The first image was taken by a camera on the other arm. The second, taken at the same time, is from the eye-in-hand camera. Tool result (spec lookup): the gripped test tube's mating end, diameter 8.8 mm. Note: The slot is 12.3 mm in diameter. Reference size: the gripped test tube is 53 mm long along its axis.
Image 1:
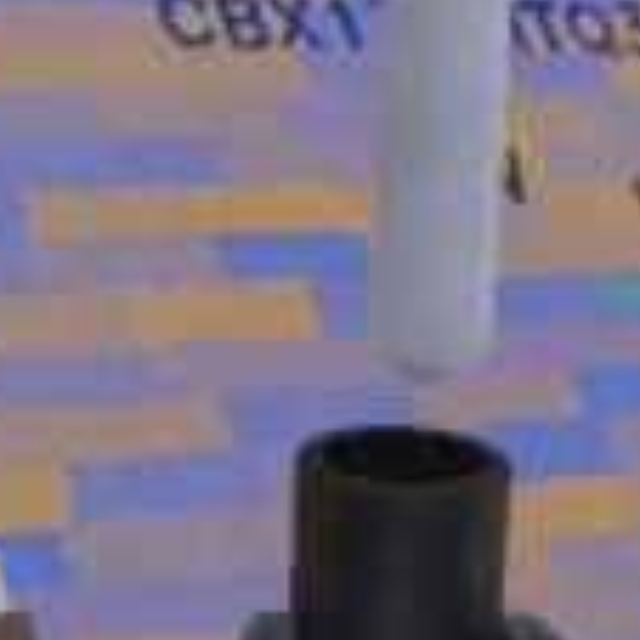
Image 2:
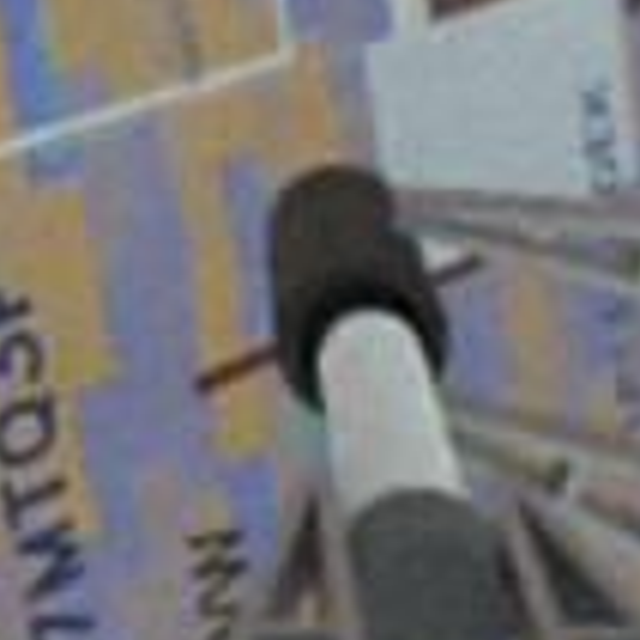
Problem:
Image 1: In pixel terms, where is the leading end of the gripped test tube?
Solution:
(426, 378)
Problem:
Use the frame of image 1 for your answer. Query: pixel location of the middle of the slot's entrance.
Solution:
(402, 456)
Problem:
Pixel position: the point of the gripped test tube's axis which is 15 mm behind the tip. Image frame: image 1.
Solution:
(437, 173)
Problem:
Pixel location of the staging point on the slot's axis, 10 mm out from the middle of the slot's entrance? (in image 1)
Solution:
(409, 324)
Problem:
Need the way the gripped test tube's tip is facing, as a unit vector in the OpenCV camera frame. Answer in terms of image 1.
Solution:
[-0.01, 0.95, 0.30]
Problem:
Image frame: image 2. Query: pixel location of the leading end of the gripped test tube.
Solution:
(367, 347)
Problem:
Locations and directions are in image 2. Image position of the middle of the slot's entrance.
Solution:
(362, 343)
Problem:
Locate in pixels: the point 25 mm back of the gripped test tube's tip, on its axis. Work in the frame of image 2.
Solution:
(391, 453)
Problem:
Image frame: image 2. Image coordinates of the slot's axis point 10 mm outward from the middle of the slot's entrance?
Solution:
(371, 381)
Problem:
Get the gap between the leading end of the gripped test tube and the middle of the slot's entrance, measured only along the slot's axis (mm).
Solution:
6 mm
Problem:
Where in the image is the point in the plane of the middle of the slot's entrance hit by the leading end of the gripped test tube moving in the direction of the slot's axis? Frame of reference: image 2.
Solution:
(362, 326)
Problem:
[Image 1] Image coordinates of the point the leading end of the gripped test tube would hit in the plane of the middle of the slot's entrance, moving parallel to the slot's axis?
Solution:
(422, 454)
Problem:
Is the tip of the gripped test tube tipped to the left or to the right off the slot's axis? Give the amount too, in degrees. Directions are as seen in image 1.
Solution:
0°
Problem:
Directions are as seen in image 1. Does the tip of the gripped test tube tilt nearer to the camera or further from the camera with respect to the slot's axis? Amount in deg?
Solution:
0°
